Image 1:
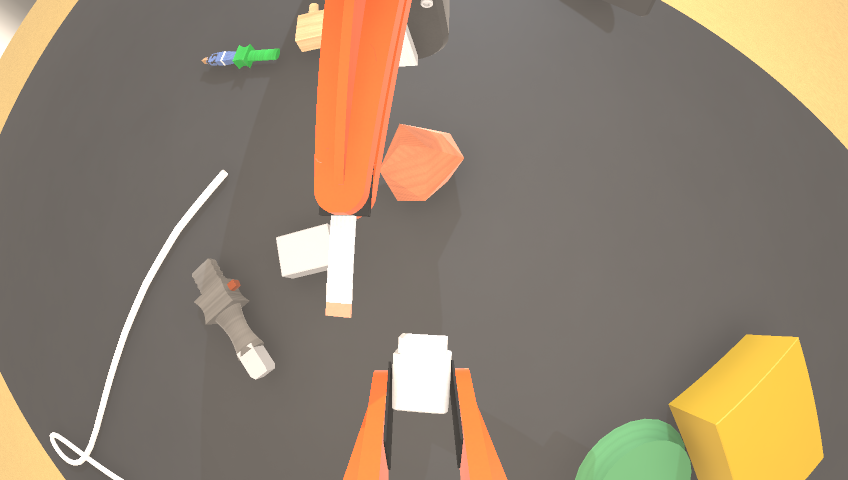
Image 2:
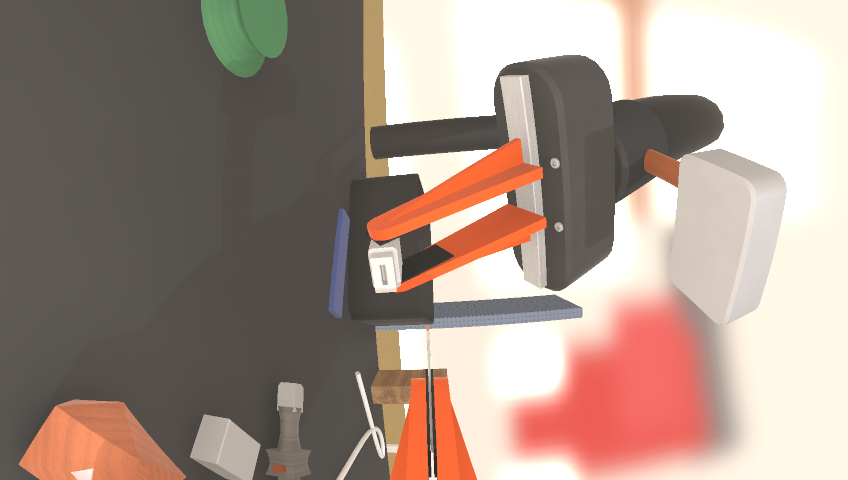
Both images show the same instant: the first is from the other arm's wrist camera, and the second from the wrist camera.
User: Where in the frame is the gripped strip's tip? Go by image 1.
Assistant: (338,316)

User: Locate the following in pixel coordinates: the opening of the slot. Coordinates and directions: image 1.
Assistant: (423,336)

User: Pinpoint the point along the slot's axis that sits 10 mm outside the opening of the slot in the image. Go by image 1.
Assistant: (425,306)

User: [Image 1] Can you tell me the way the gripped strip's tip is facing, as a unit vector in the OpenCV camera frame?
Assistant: [-0.05, 1.00, -0.08]

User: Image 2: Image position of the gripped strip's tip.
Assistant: (427,332)

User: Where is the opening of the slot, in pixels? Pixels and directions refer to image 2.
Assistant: (383,275)

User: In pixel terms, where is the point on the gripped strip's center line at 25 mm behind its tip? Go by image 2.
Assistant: (429,376)

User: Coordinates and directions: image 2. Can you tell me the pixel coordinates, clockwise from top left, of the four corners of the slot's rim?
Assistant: (379,265), (384,265), (387,285), (382,285)

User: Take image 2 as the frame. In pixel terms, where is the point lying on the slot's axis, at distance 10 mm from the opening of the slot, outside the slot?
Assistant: (381,289)

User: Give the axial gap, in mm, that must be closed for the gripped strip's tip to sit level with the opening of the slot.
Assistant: 7 mm

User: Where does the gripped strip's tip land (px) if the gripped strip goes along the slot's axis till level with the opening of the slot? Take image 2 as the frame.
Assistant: (427,322)

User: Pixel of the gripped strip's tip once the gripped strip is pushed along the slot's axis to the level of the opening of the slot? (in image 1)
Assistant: (337,339)

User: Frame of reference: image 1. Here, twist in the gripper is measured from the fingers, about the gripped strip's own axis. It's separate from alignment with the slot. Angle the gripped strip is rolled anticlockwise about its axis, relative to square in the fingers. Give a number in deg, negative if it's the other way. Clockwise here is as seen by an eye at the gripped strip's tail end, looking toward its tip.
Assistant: 1

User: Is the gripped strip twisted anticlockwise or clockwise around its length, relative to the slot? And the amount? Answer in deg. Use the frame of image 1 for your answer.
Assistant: clockwise, 1 degree

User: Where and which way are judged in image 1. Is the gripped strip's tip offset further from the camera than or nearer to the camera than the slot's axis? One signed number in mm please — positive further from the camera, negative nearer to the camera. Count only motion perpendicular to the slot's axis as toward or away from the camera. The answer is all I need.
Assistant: -10

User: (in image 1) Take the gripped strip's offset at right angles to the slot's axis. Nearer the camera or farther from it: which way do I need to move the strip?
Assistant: Farther from it.

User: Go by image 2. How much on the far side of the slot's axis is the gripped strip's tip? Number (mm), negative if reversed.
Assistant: 22

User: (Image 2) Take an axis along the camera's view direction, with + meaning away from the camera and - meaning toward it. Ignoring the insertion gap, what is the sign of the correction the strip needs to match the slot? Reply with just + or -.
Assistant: -
